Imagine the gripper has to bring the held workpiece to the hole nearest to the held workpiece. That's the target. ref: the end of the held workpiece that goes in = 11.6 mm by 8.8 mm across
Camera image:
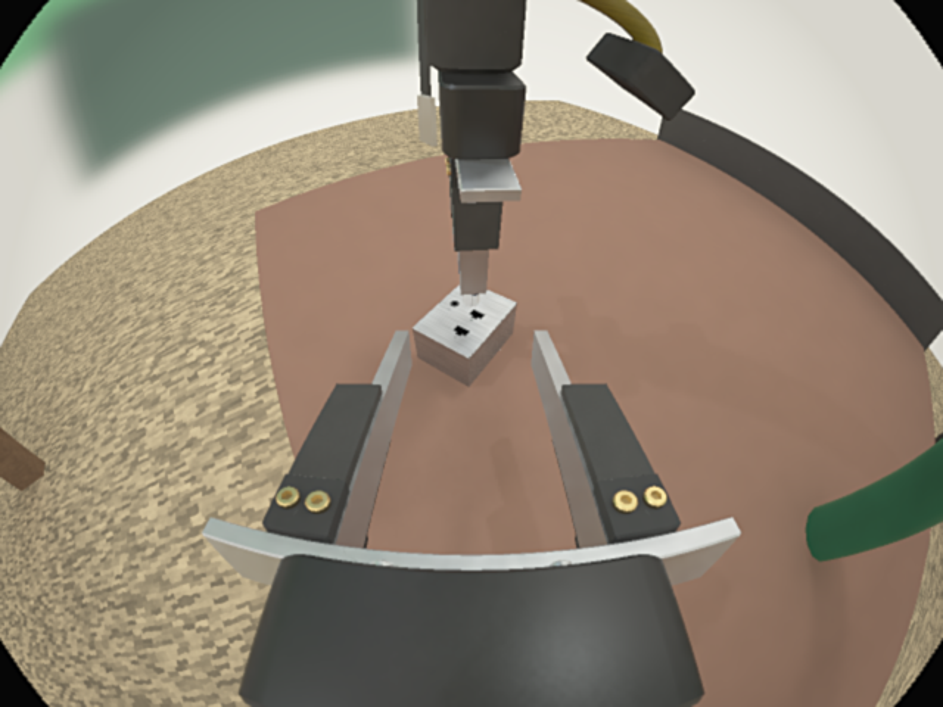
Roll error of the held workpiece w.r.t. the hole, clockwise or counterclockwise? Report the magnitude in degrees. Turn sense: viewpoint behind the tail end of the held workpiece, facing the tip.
Hard to tell from this view: probably between 2.0° clockwise and 33.0° counterclockwise. A closer look or another angle would help.

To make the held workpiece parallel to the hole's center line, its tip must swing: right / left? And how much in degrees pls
Unclear from this view: somewhere between 16.0° left and 17.0° right. I'd look again from closer, or from another side.

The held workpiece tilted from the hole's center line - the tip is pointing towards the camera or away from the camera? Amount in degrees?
Unclear from this view: probably between 1.0° away and 35.0° away. I'd look again from closer, or from another side.
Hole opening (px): (477, 314)
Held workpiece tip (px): (470, 302)
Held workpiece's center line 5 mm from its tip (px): (471, 297)
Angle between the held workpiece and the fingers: 2.0°
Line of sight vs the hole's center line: 45.8°
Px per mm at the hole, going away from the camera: 0.9
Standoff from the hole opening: 13 mm
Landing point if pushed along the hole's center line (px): (470, 314)
